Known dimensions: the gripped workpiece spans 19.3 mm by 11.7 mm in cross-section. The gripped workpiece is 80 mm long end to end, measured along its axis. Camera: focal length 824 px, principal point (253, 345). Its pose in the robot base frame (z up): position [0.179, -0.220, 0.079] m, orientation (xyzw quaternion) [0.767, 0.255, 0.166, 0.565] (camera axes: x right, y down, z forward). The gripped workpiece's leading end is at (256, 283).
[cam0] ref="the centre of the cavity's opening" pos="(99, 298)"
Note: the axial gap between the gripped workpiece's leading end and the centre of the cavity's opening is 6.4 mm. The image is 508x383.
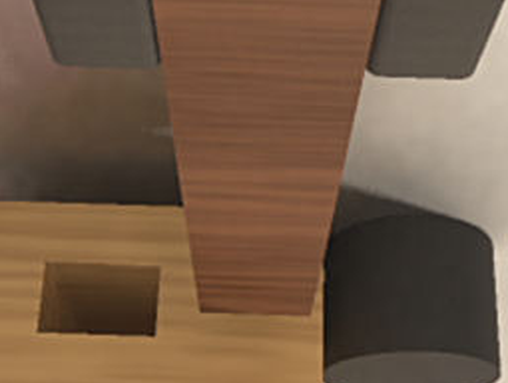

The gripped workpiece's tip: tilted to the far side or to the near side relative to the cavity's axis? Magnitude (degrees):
0°
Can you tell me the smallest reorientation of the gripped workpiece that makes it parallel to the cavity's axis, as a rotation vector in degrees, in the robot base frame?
[0, 0, 0]
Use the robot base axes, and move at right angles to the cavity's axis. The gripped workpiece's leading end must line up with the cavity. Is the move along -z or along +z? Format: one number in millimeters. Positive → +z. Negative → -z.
1.4
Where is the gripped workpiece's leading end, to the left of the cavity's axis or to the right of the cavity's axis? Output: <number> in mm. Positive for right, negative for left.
28.0
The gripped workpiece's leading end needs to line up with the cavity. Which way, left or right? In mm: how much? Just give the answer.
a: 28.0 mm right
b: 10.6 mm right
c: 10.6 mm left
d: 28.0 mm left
d
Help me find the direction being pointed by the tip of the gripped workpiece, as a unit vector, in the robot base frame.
[0.57, -0.82, 0.00]
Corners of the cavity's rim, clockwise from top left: (45, 261), (160, 265), (155, 336), (36, 332)
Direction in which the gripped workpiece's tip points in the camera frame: [-0.01, 0.31, 0.95]
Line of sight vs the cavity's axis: 23°
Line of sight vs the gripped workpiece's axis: 22°
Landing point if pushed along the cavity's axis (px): (255, 296)
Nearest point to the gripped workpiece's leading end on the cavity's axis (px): (93, 285)
